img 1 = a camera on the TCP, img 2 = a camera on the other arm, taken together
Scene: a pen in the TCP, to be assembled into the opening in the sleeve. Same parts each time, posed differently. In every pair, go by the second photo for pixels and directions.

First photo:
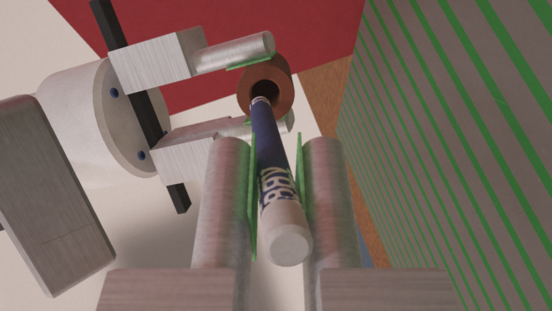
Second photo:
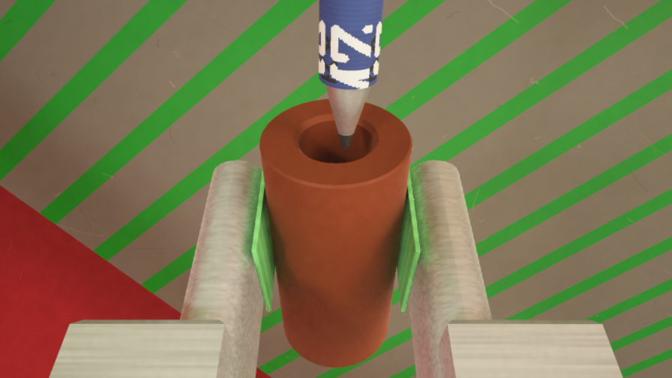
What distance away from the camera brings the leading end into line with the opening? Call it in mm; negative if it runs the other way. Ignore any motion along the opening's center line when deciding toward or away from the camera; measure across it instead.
4
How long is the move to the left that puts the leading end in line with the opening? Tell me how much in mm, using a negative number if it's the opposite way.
2
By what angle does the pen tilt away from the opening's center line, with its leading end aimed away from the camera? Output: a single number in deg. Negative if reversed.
-5
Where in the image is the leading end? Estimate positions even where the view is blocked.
[345, 148]
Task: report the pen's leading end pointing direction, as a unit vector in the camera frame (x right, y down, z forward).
[-0.02, 0.80, 0.59]

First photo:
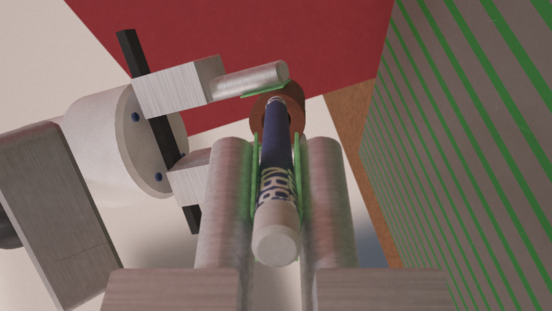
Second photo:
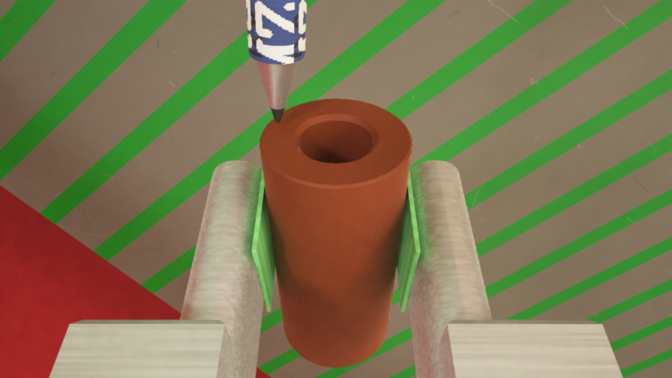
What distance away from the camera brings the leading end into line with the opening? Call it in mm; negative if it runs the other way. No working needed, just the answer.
-3
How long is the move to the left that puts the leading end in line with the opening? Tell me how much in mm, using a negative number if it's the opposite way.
-10
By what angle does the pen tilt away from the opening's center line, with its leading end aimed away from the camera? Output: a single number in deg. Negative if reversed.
-3
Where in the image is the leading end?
[277, 121]
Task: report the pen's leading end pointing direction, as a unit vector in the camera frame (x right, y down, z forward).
[-0.07, 0.78, 0.62]

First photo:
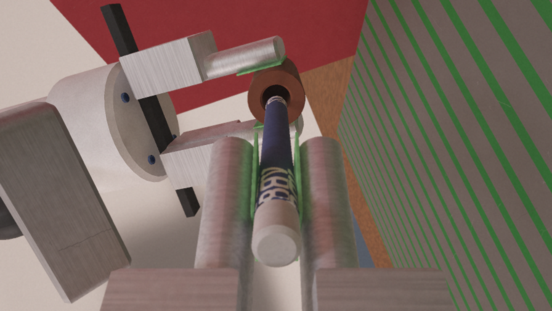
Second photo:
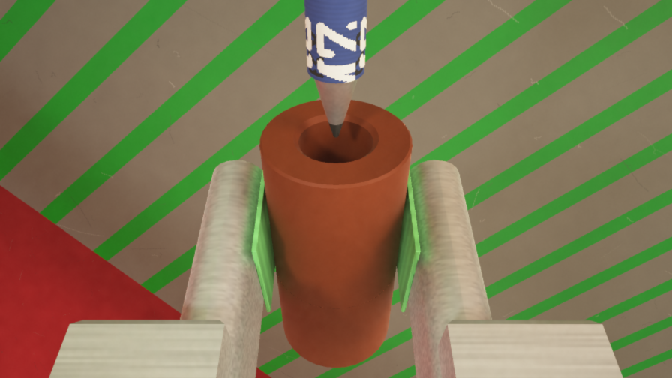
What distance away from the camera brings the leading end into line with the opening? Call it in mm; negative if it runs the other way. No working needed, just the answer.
0
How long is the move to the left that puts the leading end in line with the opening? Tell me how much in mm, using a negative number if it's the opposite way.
0
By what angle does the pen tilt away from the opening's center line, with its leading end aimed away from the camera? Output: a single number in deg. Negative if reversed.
0
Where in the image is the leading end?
[335, 136]
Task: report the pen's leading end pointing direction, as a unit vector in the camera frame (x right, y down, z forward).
[0.00, 0.75, 0.66]

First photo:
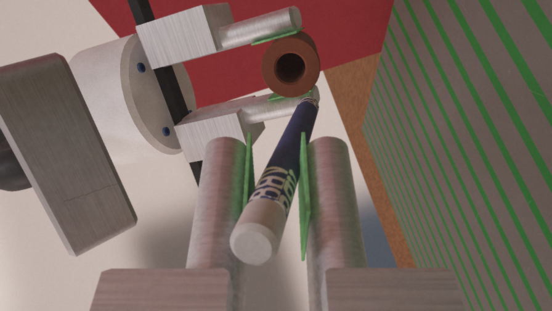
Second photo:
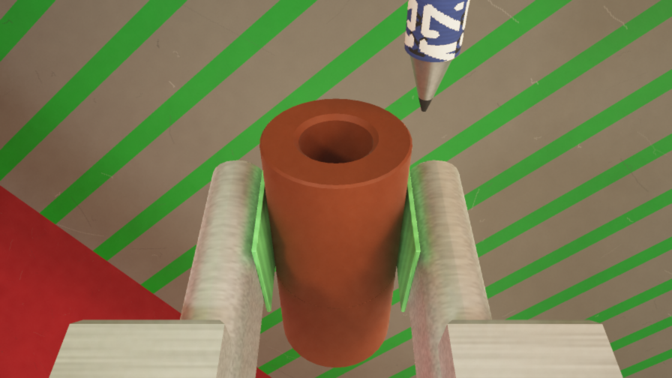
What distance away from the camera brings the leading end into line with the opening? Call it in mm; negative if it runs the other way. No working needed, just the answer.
-7
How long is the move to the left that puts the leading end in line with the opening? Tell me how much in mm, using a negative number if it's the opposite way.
15
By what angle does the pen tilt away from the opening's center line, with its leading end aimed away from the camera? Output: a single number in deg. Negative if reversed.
6
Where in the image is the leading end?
[423, 110]
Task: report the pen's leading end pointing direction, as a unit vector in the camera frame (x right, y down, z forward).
[0.03, 0.68, 0.73]

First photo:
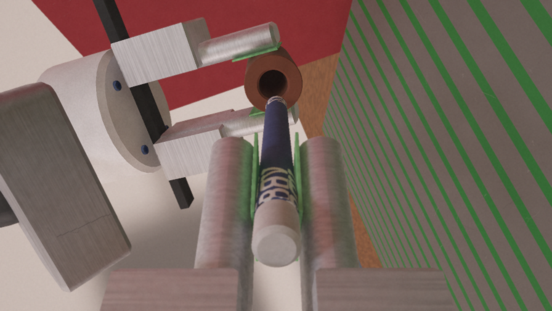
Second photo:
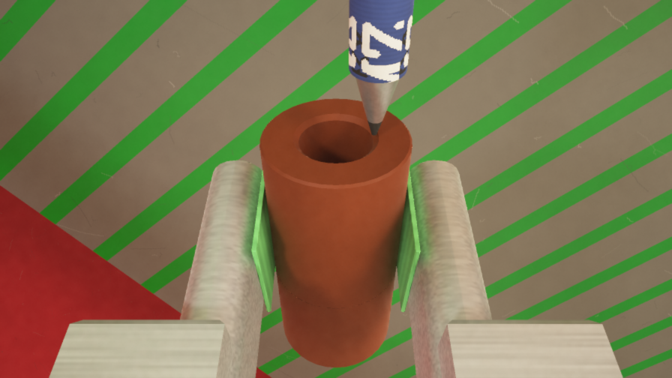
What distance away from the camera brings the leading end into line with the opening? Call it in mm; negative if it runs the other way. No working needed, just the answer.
0
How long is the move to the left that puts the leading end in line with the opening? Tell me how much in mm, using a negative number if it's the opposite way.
7
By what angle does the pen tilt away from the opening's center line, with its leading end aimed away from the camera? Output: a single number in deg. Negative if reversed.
3
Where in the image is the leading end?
[374, 133]
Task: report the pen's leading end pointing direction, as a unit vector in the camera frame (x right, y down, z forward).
[0.01, 0.72, 0.69]
